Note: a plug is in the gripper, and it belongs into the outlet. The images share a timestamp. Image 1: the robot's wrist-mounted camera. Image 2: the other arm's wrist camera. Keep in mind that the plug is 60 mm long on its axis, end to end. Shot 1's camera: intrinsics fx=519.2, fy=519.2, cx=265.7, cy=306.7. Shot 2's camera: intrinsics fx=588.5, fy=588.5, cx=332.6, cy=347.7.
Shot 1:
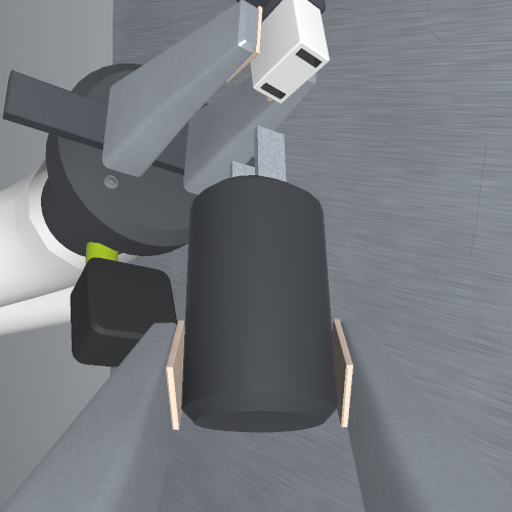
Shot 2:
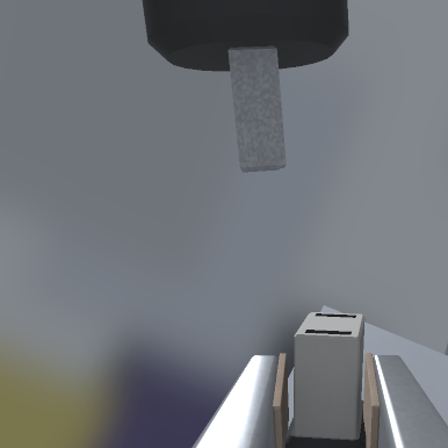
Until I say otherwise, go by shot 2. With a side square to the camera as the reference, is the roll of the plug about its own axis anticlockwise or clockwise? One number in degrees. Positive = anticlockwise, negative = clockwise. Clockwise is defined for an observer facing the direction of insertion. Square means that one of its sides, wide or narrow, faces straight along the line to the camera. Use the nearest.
2
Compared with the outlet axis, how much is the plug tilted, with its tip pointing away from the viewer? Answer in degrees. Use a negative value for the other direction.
1
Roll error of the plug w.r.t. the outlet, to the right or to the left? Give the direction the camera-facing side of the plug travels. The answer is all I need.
right
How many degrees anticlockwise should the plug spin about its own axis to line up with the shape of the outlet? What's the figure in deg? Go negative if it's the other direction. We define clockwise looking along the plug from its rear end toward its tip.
-13
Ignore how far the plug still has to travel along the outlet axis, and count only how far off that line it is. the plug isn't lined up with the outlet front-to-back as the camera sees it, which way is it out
forward, toward the camera
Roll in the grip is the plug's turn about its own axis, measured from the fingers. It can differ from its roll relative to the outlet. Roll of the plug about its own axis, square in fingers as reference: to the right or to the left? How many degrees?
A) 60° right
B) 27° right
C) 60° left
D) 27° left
D
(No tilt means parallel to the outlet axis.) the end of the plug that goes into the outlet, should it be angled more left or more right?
left
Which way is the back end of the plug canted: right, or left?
It's canted left.
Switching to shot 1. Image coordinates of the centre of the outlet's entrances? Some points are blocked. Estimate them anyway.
[290, 75]
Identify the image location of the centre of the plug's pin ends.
[255, 148]
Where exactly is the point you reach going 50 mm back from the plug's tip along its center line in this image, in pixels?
[259, 367]
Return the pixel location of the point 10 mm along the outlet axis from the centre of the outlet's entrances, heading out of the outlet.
[295, 107]
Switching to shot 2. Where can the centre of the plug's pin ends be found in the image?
[262, 170]
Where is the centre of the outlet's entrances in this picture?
[332, 323]
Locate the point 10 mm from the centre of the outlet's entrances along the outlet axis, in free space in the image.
[334, 262]
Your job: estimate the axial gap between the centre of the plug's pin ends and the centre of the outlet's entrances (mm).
23.6 mm
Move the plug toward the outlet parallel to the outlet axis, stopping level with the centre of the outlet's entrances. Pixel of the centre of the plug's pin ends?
[262, 325]
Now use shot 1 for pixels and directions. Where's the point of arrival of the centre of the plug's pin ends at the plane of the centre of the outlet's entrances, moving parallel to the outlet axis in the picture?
[246, 66]
